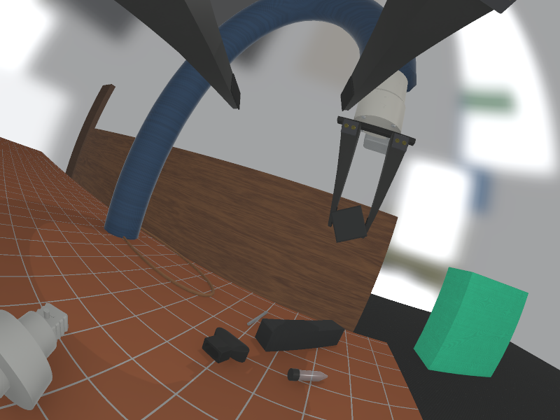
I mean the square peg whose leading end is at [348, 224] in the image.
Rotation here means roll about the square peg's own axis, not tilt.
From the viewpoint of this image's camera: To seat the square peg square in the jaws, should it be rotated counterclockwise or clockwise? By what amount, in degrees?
Clockwise, 31 degrees
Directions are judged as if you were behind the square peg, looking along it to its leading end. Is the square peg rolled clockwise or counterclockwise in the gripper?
Clockwise
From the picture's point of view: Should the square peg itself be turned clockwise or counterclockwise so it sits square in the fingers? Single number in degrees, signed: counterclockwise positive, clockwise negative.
-31
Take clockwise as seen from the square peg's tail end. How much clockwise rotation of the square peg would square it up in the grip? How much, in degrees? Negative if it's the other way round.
-31
